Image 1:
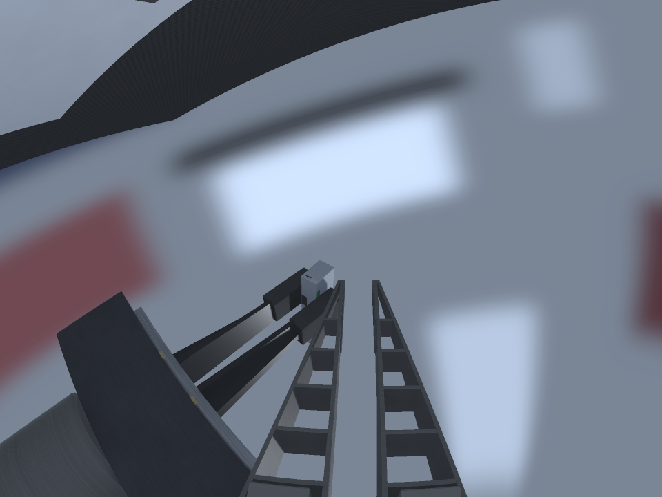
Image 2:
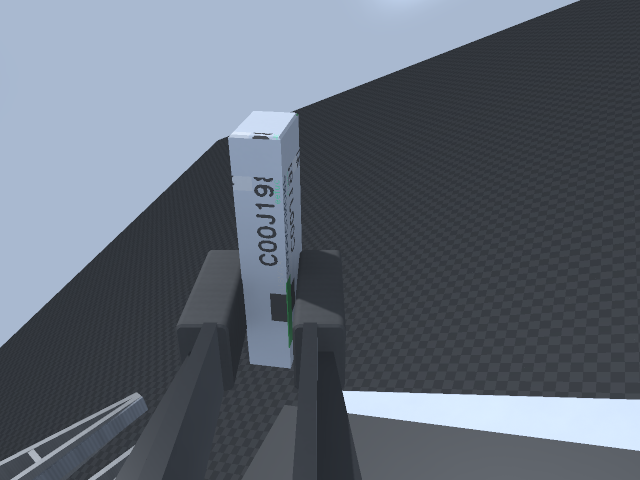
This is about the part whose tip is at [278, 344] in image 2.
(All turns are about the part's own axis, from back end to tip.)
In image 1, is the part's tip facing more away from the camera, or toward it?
Toward

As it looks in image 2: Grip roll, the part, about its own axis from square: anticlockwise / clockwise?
Clockwise

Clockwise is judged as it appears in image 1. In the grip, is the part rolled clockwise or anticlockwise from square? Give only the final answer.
Anticlockwise
